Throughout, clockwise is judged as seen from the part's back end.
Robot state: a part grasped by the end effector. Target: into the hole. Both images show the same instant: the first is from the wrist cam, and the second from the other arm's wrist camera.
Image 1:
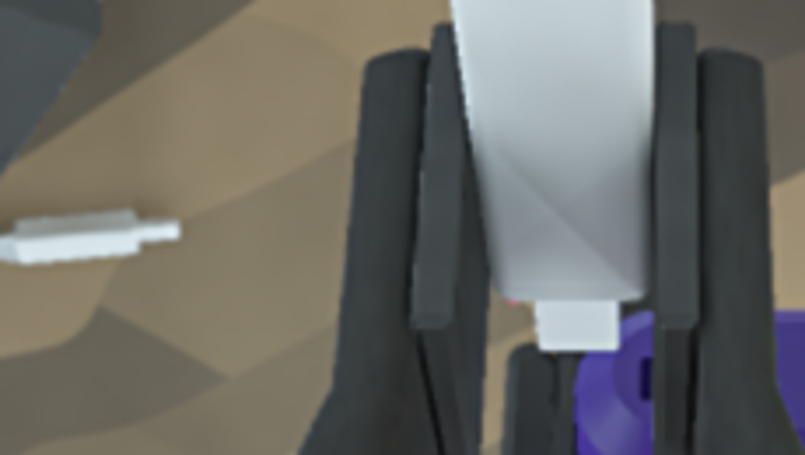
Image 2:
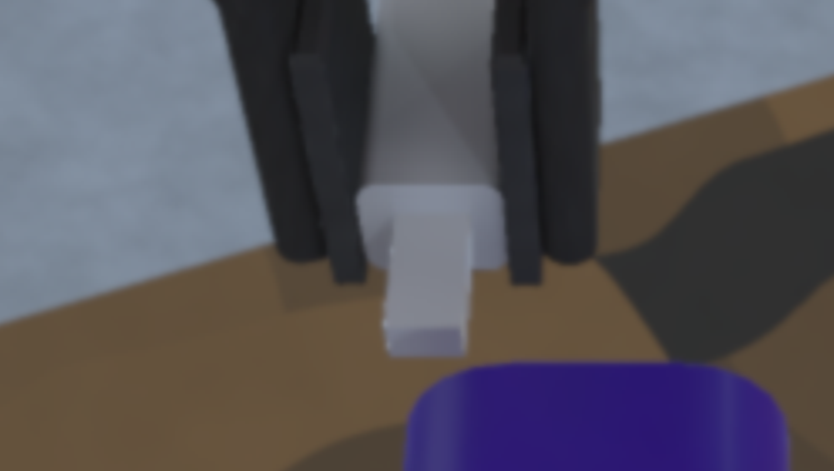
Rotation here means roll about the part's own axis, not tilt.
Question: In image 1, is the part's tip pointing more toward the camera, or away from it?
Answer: Away
